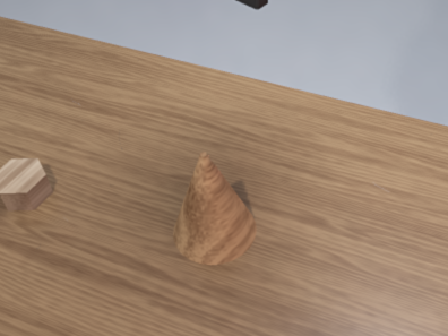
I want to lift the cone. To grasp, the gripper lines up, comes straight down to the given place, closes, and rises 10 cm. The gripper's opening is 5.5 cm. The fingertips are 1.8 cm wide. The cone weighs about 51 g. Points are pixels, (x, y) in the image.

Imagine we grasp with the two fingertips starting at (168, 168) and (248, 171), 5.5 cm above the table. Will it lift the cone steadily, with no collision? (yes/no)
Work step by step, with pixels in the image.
Way in: clear.
The fingers overlap it by 2.5 cm from their tips.
Width at the pads: 2.1 cm
Once gripped, the pads press on it about 20° from head-on.
Weight: about 51 g
Center of mass: (212, 211), 0.5 cm horizontally from the middle of where it's gripped
The pads can hold that.
Answer: yes
